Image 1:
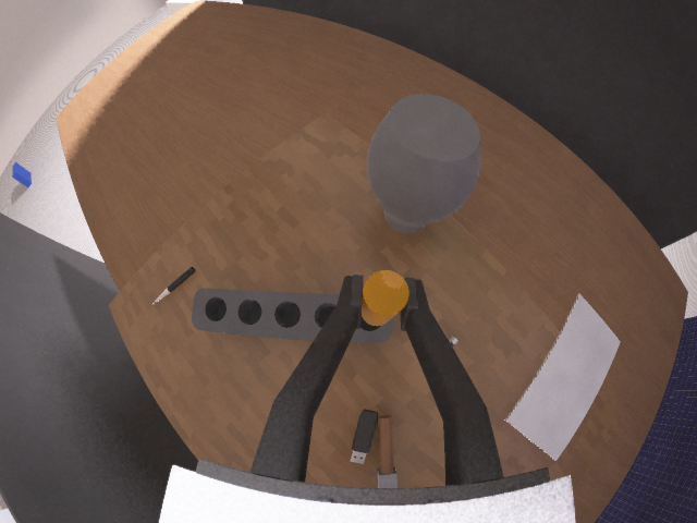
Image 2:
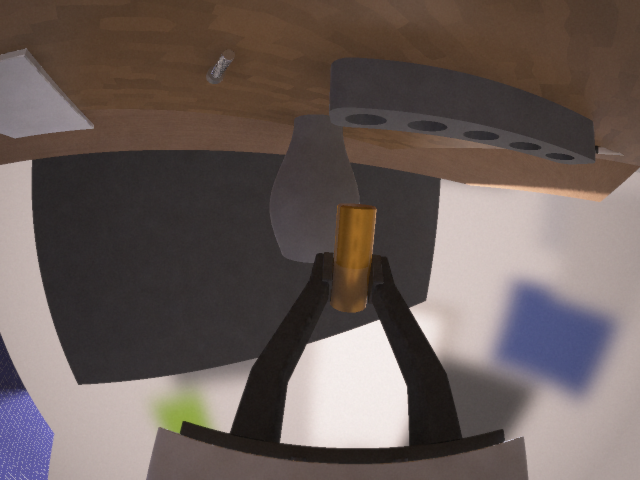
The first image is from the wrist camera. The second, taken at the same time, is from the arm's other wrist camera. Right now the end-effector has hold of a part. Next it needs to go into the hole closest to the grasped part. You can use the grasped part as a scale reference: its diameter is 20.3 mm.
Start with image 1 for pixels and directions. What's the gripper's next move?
Shift the part 2.6 mm left and 0.5 mm down in the image. Then push it straight in.
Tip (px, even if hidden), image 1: x=376, y=310
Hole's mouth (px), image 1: x=369, y=317
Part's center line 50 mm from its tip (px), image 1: x=385, y=294
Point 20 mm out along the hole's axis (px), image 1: x=370, y=314
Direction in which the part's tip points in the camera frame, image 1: [0.02, 0.31, 0.95]
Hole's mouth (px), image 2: x=365, y=120
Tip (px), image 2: x=357, y=205
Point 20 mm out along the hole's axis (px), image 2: x=364, y=157
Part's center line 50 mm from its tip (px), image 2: x=349, y=295
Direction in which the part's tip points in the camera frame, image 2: [0.05, -0.97, -0.22]
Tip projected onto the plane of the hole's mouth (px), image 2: x=360, y=119
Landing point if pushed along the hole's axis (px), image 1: x=373, y=316

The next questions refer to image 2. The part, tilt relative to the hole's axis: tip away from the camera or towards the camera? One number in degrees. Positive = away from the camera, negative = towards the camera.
-1
